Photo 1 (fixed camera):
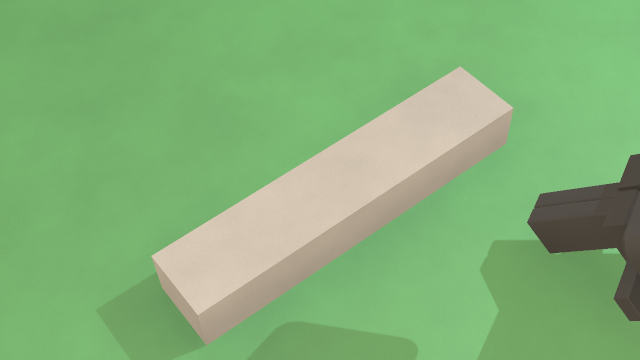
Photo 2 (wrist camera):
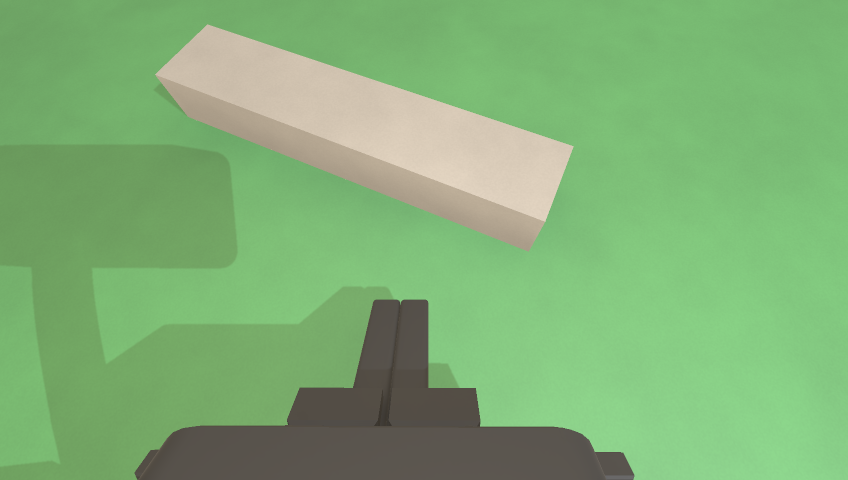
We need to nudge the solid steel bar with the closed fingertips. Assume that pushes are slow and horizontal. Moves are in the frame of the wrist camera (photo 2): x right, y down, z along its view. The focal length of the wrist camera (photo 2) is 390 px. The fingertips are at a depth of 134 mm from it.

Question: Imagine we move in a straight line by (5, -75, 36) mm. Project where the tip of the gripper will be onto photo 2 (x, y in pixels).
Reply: (418, 132)

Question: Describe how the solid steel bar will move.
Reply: It slides, and turns counterclockwise by about 20° (seen from above).

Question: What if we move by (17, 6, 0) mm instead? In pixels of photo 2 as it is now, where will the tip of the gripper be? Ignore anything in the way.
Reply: (450, 340)

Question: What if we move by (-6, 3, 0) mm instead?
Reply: (385, 330)

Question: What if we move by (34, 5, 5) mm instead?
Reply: (497, 334)

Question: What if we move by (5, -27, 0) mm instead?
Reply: (417, 245)
